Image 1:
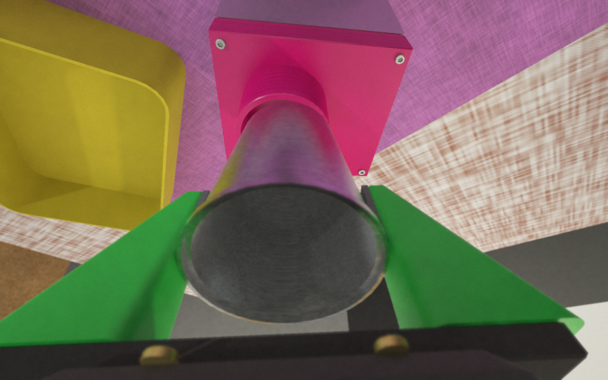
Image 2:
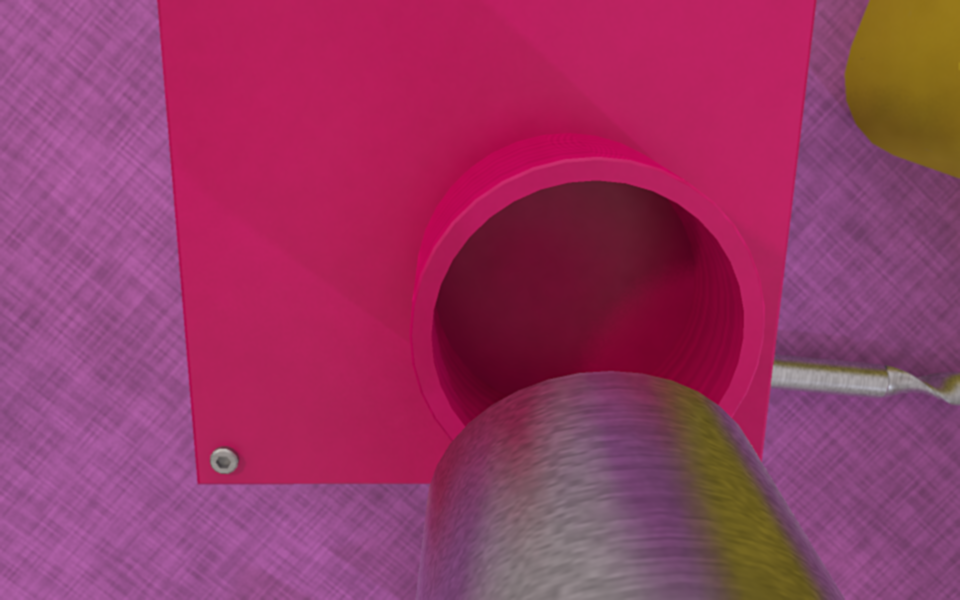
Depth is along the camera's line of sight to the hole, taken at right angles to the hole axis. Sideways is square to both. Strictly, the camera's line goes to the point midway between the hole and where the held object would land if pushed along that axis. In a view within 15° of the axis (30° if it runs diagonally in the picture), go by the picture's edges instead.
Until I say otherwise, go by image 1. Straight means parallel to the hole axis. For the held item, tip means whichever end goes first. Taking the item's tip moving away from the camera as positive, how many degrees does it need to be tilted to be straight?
-12.7°
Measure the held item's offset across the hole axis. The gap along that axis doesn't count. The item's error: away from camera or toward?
Toward the camera.
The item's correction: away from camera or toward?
Away from the camera.
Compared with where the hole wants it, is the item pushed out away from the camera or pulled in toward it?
Pulled in
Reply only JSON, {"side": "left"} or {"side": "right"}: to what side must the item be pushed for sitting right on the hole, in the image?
{"side": "left"}
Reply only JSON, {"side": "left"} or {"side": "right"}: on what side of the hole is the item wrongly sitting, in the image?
{"side": "right"}
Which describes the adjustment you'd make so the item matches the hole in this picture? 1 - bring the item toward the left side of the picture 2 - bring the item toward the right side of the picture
1
